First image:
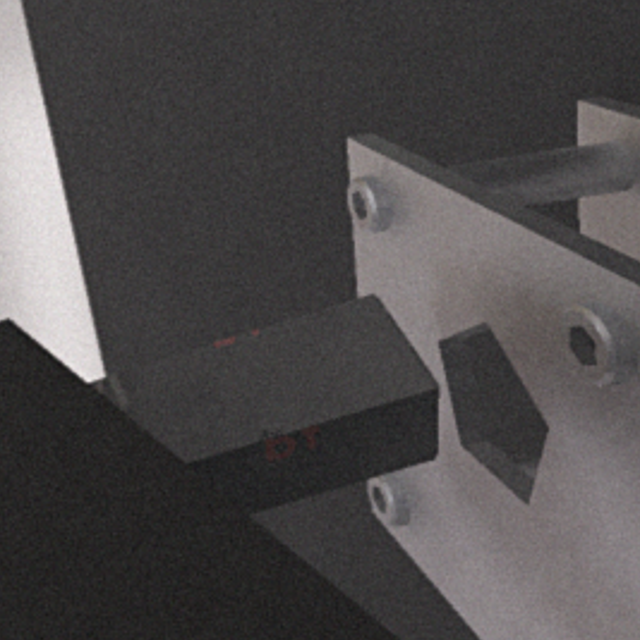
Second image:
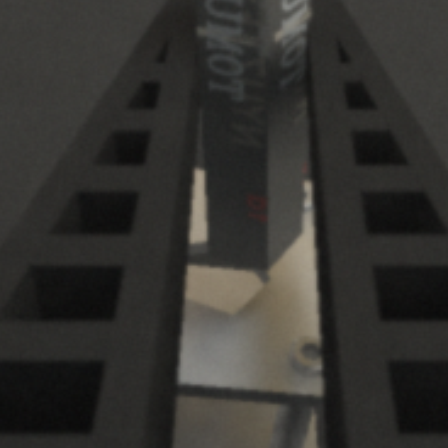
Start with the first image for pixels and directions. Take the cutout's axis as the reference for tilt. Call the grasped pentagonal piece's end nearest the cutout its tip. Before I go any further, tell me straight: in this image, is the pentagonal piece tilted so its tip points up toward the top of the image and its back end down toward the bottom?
Yes
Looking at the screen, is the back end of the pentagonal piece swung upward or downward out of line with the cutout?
downward
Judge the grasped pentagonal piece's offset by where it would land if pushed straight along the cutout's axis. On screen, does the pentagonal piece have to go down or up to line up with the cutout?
Down
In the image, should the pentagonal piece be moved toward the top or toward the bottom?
Bottom
